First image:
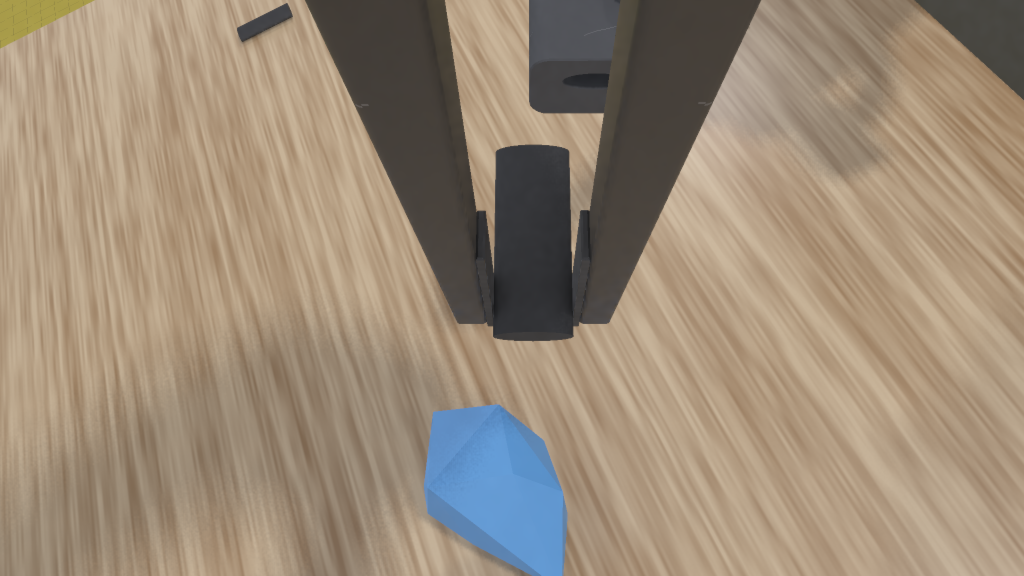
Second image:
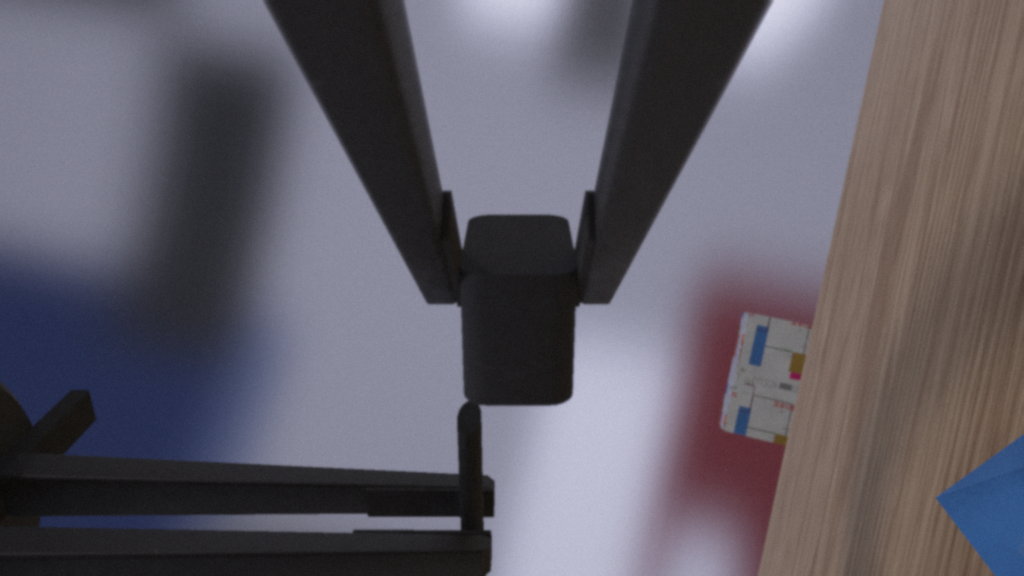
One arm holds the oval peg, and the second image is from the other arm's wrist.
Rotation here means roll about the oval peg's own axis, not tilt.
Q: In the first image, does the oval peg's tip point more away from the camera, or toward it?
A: Away
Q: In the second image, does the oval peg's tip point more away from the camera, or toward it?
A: Toward
